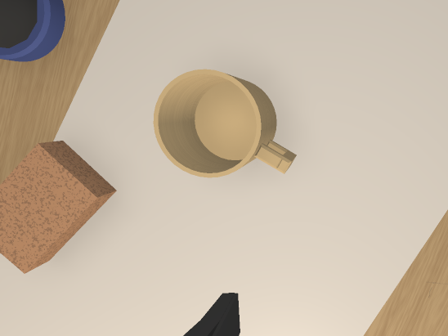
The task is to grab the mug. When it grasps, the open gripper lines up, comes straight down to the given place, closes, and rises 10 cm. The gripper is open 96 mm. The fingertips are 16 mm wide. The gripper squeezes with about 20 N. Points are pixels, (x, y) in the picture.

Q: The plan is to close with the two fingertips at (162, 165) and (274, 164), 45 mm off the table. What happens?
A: A finger hits the mug on the way in.
